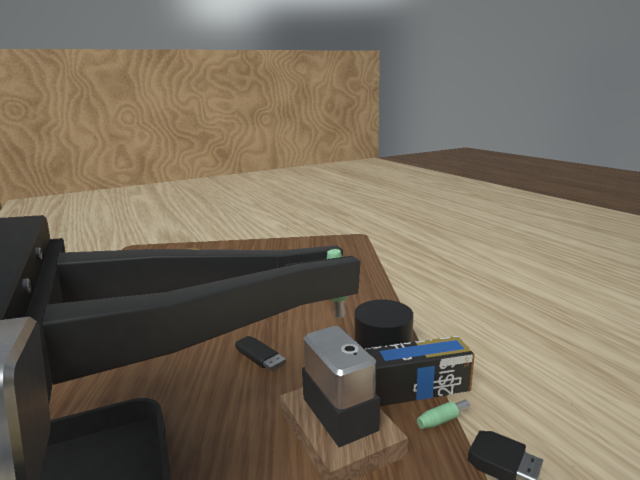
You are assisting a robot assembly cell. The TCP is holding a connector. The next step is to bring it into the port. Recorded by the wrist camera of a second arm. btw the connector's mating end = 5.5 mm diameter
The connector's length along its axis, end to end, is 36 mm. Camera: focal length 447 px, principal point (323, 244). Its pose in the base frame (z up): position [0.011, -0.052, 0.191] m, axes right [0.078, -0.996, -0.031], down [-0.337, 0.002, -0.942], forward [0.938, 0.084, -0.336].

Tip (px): (340, 316)
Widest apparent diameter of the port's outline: 11 px
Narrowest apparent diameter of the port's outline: 6 px
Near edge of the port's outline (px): (349, 351)
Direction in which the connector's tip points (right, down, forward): [0.10, 0.93, 0.36]
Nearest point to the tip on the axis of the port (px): (349, 313)
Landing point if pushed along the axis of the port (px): (341, 351)
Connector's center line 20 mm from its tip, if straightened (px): (339, 280)
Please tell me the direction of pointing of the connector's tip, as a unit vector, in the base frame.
[0.03, -0.07, -1.00]
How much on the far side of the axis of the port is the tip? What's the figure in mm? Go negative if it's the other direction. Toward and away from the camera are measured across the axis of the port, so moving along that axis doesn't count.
-2.3
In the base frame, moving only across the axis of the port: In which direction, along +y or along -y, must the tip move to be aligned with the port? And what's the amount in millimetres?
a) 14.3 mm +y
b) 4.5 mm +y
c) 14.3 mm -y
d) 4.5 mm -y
d
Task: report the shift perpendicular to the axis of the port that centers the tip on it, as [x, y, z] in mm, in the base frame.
[2.5, -4.5, 0.0]
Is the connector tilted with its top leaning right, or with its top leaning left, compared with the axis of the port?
Left
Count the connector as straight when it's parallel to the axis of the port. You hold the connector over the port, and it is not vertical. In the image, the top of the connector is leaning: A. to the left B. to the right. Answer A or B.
A
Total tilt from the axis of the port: 4°
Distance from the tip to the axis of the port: 5.2 mm
